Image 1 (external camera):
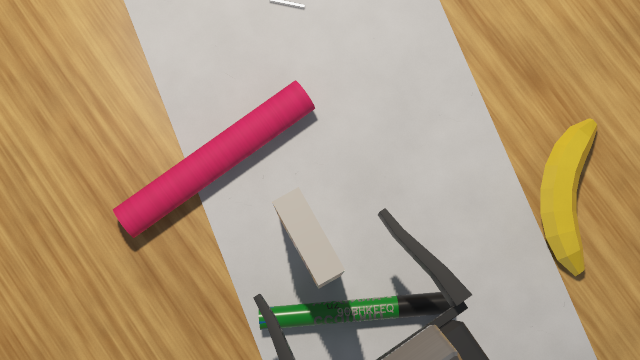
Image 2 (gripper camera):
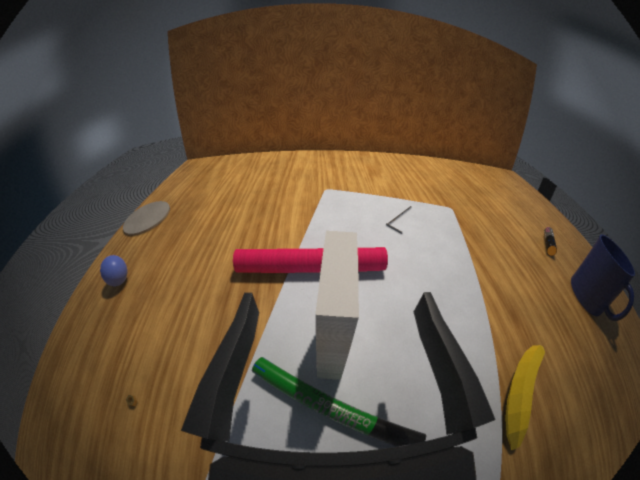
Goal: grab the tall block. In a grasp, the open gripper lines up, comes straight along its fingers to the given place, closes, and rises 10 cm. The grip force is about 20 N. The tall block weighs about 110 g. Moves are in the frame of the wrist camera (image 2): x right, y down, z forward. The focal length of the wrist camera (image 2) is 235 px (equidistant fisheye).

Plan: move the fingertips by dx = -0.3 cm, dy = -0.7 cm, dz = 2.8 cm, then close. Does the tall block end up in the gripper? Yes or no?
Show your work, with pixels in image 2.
Open fingertips: (262, 282) and (398, 282)
Their height above the table: 7.1 cm
Way in: clear.
The fingers overlap it by 4.4 cm from their tips.
Width at the pads: 2.0 cm
Once gripped, the pads press on it head-on.
Weight: about 110 g
Center of mass: (334, 317)
The pads can hold that.
Answer: Yes

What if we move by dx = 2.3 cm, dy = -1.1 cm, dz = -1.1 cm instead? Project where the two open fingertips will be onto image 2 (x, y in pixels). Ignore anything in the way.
(295, 290) and (463, 285)

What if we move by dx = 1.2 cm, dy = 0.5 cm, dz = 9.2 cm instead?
(294, 282) and (391, 282)

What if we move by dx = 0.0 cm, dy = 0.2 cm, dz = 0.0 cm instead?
(256, 306) and (417, 305)

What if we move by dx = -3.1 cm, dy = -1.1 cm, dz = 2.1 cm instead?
(219, 276) and (359, 279)
